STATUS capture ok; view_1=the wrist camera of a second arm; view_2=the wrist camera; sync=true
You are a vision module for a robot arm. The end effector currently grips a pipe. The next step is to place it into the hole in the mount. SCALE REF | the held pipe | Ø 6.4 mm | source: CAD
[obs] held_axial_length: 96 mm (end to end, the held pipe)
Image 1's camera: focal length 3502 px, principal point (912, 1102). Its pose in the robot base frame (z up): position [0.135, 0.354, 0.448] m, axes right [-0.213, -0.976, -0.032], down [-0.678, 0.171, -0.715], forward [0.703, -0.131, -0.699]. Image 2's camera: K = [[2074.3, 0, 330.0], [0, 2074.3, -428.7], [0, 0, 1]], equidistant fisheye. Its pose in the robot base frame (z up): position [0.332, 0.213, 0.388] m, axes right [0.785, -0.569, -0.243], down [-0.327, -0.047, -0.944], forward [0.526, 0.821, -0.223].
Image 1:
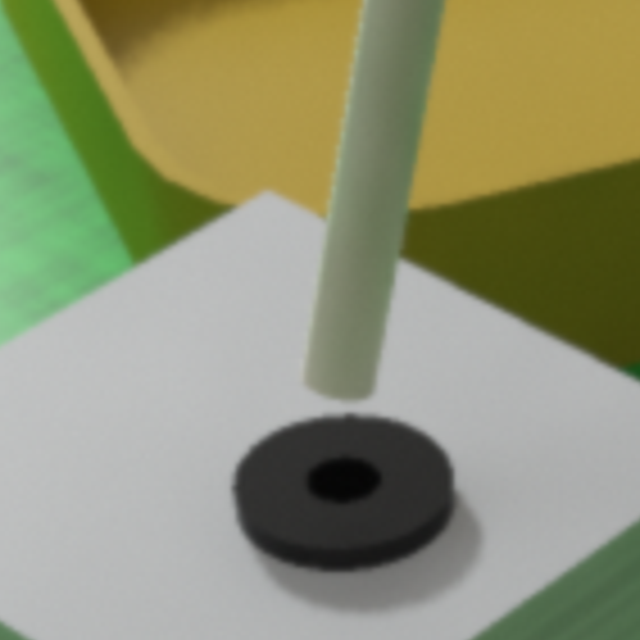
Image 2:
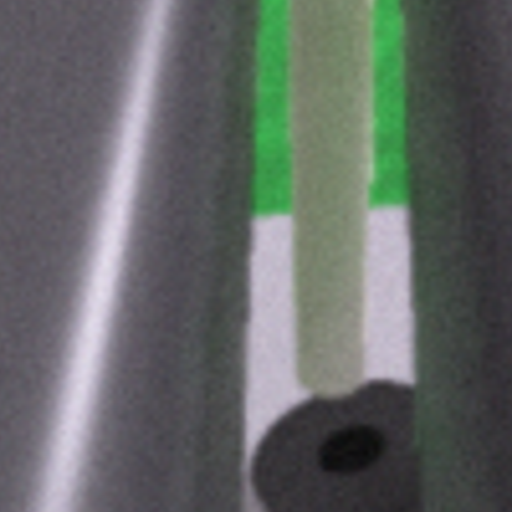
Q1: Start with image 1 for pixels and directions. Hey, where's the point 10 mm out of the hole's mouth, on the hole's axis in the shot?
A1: (333, 385)

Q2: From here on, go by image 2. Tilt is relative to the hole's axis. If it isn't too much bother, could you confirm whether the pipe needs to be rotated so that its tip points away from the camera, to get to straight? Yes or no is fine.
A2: No

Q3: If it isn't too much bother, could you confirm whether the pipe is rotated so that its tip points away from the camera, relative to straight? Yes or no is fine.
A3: Yes

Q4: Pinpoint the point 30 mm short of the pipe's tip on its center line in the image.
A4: (330, 116)

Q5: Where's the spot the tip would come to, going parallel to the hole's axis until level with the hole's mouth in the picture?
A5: (358, 448)

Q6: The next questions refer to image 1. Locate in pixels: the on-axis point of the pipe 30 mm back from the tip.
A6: (395, 51)

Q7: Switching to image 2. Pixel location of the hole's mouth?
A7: (351, 449)

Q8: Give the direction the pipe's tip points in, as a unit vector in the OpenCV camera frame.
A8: [0.00, 0.91, 0.42]

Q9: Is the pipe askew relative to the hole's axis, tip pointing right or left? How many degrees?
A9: left, 13 deg

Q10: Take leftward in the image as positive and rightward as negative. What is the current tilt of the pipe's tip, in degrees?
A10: 13°

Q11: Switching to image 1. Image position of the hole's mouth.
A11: (343, 479)

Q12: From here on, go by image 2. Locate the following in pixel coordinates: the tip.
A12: (330, 370)

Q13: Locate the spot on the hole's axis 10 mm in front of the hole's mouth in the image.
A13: (322, 370)

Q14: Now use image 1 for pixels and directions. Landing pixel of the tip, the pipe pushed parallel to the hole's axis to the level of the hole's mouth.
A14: (347, 475)

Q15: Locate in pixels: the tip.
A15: (337, 383)
